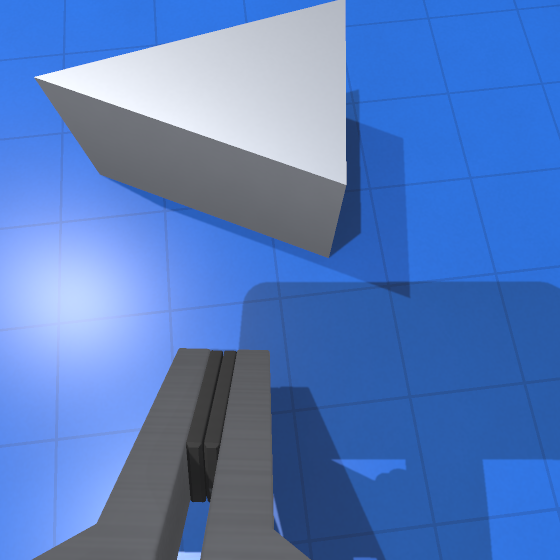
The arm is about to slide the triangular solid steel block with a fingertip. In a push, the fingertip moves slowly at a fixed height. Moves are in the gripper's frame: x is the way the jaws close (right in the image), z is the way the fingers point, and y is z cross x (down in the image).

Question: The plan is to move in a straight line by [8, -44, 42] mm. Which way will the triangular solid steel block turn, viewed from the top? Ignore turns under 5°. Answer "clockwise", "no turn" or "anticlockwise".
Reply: anticlockwise
